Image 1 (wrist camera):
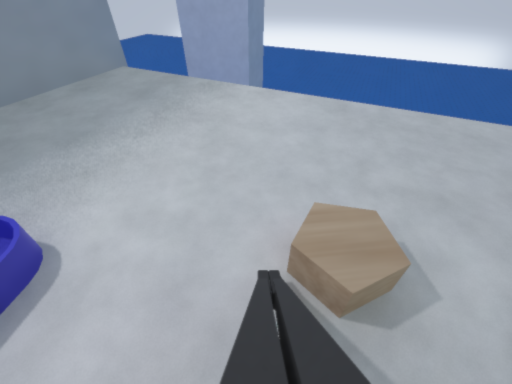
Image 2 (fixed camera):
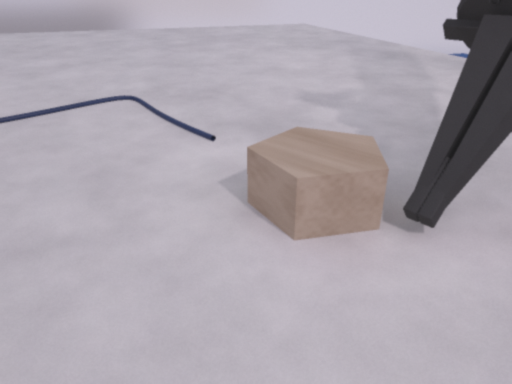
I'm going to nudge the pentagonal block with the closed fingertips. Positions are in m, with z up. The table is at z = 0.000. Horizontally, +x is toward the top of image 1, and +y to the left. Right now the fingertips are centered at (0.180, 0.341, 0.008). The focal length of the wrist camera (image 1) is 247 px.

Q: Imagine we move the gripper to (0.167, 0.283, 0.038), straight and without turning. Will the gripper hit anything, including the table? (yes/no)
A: yes

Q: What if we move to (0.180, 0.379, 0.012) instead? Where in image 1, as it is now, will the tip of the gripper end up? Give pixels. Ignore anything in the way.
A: (210, 274)

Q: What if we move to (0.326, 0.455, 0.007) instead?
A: (160, 155)

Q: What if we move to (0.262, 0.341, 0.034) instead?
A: (265, 171)

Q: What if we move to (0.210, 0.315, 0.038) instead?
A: (306, 213)
